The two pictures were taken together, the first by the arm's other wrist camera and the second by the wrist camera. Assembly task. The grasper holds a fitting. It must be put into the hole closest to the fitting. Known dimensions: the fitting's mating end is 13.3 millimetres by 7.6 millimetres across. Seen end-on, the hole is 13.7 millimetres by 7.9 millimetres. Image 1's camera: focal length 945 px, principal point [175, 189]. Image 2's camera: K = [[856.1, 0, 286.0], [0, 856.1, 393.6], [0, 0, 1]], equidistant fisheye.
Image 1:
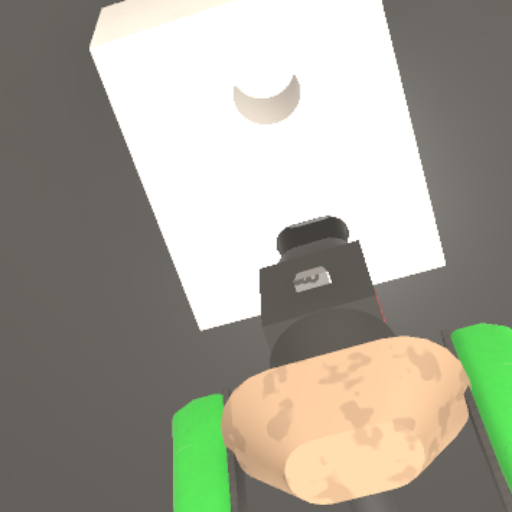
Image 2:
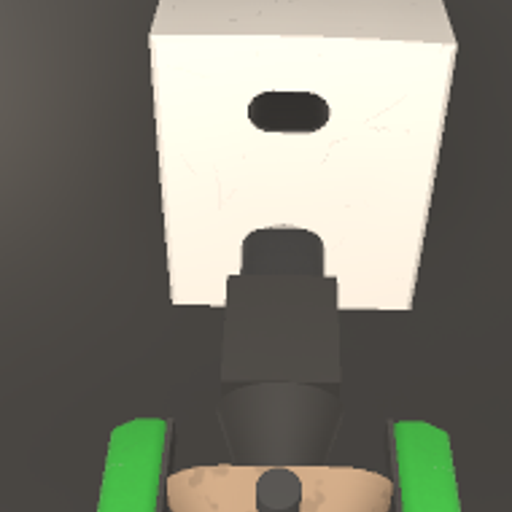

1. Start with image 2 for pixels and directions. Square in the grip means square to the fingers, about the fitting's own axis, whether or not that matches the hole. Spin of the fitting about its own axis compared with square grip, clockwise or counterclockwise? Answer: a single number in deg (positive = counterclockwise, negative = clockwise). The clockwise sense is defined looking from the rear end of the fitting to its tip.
0

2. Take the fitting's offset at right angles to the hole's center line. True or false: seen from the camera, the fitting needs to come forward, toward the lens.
True

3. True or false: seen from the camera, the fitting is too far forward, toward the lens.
False

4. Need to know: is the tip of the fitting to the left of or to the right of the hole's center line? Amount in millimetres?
left, 1 mm

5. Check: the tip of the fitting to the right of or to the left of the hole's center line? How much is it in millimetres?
left, 1 mm

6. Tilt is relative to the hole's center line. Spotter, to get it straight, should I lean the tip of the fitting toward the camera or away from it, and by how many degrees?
Away from the camera, 7°

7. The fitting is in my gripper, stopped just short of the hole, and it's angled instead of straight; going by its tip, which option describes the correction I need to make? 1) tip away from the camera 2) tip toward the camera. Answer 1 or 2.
1

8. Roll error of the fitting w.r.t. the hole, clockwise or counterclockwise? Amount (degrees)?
counterclockwise, 1°

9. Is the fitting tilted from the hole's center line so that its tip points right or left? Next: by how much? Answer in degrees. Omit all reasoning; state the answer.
0°
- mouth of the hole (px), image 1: [312, 239]
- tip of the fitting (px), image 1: [315, 261]
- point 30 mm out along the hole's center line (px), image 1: [331, 328]
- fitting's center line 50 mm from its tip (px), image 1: [349, 438]
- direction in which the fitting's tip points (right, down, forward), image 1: [0.06, -0.35, 0.93]
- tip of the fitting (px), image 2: [282, 243]
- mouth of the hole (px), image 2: [288, 112]
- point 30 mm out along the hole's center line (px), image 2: [288, 219]
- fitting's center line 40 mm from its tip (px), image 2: [279, 463]
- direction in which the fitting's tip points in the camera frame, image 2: [0.01, -0.85, 0.53]
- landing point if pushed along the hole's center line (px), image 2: [284, 157]
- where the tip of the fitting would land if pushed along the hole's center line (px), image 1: [301, 195]

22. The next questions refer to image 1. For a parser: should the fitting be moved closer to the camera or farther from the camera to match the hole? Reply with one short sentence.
It should be moved farther from the camera.
